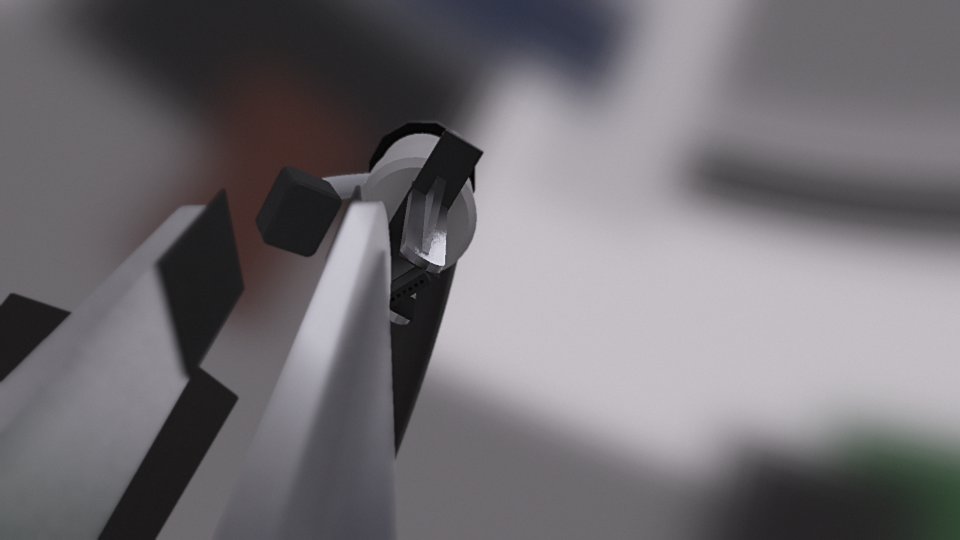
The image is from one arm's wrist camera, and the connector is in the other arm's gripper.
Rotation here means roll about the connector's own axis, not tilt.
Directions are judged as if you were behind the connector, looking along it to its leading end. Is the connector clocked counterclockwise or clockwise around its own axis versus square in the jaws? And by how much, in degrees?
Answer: Counterclockwise, 28°

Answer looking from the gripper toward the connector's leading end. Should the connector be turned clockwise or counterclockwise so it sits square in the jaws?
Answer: Clockwise

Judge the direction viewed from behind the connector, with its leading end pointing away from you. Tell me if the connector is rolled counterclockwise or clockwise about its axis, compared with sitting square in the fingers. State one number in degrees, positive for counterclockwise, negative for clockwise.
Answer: 28
